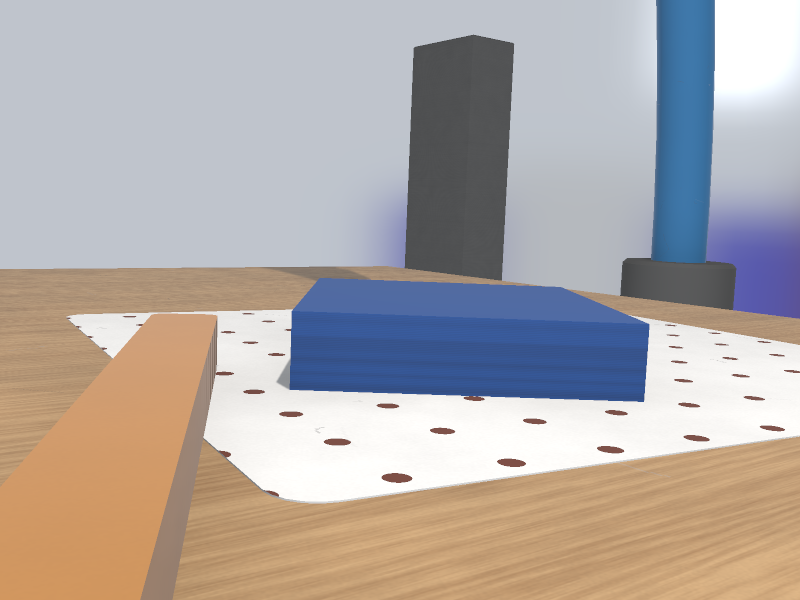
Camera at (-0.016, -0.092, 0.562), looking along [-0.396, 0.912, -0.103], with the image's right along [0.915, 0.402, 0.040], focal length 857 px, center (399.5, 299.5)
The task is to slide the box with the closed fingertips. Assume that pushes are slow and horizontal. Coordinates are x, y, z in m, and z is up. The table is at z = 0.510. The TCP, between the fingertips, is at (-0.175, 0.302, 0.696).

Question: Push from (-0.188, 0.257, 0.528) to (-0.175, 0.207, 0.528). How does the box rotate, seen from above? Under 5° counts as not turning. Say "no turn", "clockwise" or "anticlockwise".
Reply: anticlockwise
